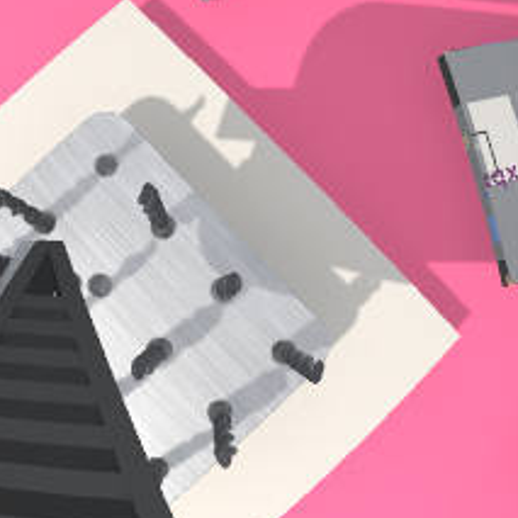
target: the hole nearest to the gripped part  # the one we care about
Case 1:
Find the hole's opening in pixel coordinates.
(99, 285)

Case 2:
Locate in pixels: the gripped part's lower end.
(71, 283)

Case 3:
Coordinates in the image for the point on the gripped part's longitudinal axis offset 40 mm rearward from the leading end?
(14, 272)

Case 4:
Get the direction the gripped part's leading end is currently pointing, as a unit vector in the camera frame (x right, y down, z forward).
[-0.01, 0.20, 0.98]

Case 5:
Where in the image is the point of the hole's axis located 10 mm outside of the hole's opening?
(93, 284)

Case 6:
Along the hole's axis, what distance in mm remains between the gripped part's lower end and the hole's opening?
Unclear from nearly end-on: about 27 to 44 mm. A look from the side would settle it.

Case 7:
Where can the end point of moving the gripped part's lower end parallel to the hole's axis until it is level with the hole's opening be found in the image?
(99, 287)

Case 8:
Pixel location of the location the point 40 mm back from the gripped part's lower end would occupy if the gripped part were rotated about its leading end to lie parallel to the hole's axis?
(13, 273)

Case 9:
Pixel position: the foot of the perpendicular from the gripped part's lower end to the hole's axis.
(72, 280)
